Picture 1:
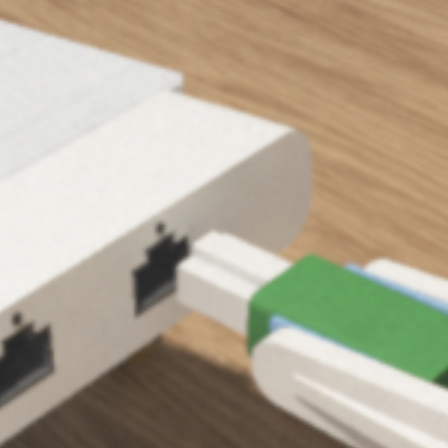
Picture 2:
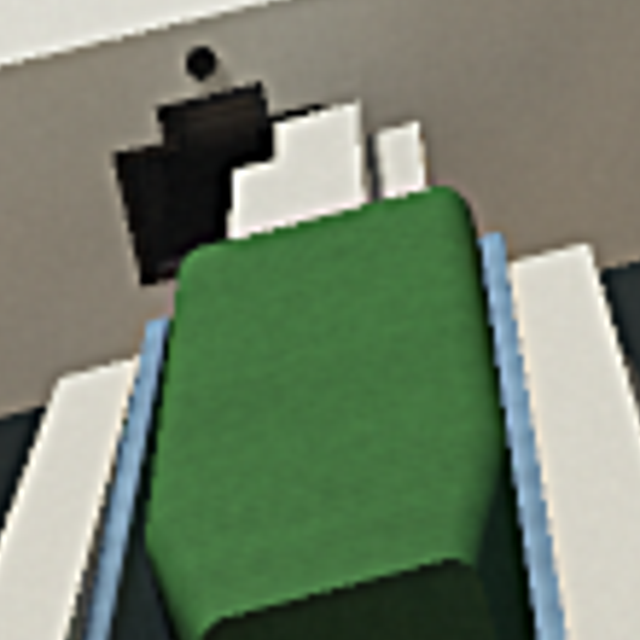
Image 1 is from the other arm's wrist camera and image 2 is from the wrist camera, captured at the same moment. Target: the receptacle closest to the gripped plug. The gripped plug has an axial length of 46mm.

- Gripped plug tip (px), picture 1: (201, 266)

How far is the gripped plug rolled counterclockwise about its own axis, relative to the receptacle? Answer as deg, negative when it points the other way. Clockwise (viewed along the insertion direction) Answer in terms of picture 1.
1.4
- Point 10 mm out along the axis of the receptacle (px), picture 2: (225, 255)
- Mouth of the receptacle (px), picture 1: (161, 275)

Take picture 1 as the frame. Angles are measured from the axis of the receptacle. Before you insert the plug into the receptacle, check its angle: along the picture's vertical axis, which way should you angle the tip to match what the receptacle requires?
Down
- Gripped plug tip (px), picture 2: (339, 195)

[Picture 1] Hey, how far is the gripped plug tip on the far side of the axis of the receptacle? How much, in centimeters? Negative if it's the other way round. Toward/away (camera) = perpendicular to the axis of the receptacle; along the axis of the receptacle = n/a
0.6

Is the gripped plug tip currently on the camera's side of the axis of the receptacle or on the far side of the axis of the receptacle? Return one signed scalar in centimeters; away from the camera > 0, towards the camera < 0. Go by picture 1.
0.6
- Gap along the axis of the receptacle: 0.2 cm
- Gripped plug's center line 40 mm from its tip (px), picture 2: (355, 599)
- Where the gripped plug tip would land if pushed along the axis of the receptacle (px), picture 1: (189, 262)
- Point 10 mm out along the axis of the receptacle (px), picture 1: (212, 295)
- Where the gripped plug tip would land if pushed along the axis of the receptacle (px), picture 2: (338, 182)
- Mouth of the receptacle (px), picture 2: (231, 195)
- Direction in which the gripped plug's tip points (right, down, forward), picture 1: [-0.72, -0.35, 0.59]
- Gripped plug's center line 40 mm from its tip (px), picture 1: (418, 370)

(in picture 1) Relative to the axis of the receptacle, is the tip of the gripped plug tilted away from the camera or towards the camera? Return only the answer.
Towards

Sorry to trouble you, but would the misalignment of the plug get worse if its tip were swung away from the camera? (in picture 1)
No
